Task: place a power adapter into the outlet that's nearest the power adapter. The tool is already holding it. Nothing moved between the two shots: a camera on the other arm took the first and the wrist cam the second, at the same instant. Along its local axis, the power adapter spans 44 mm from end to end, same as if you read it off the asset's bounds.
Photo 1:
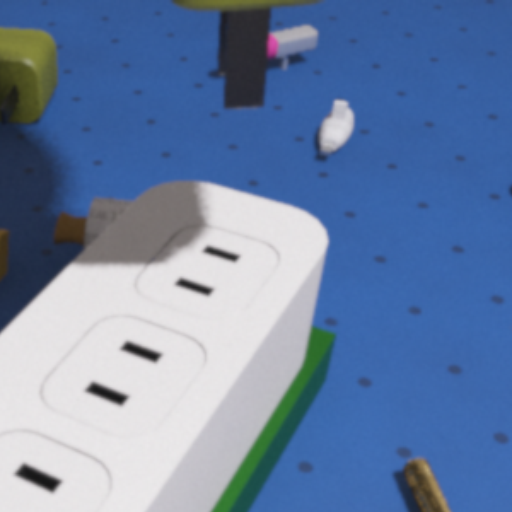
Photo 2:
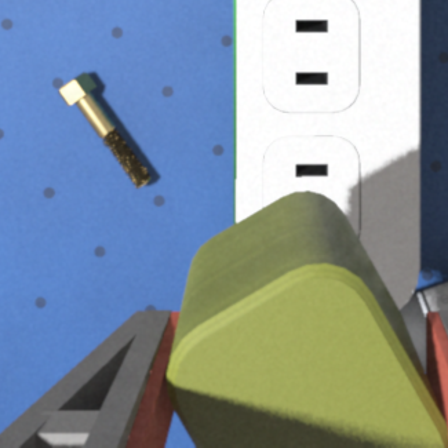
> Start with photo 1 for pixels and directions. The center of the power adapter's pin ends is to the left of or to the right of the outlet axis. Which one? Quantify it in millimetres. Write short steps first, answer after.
Tip at [239, 89], outlet at [208, 269]
Gap along the axis ≈ 42.5 mm
Pushed straight in, it lands at [219, 293]
Its miss has a component of 13.6 px to the right
Scale that way ≈ 4.98 px/mm
Offset = 13.6 / 4.98 = 2.7 mm
Answer: Right, 2.7 mm

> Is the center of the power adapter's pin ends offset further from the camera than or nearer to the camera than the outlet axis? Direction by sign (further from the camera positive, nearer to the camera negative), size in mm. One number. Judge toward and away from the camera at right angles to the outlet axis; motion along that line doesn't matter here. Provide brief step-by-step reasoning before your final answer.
Photo 1: tip at [239, 89], outlet at [208, 269]
Photo 2: tip at [291, 250], outlet at [311, 196]
Let g be the gap along the axis, d the offset away from photo 1's camera, and s the offset to the right in photo 1
s ≈ 2.7 mm
In photo 1 it looks 29.5 mm out along the axis: 0.8 g + 0.6 d - 0.01 s = 29.5
In photo 2 it looks 8.5 mm out along the axis: 0.34 g + 0.9 d + 0.26 s = 8.5
Solving: g = 42.4 mm, d = -7.4 mm
Answer: -7.4

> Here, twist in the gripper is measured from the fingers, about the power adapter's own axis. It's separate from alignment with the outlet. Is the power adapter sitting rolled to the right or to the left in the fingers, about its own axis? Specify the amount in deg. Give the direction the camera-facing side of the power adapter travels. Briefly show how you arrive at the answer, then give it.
Across its tip, its midline runs from [220, 90] to [259, 88]
Square in the fingers, that would run from [222, 86] to [257, 93]
So it's rolled about 29° to the right
Answer: Right, 29°

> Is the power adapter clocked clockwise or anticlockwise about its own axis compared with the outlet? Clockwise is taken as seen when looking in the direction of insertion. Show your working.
Across its tip, its midline runs from [220, 90] to [259, 88]
Matched to the outlet, that would run from [222, 86] to [257, 93]
So it's rolled about 29° anticlockwise
Answer: Anticlockwise
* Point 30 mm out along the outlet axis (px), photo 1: [219, 136]
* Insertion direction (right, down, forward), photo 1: [0.04, 0.70, 0.71]
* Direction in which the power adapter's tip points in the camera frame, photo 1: [0.07, 0.71, 0.70]
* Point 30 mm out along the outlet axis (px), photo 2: [317, 251]
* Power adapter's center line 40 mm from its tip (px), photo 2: [309, 397]
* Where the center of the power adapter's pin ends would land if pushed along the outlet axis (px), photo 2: [289, 172]
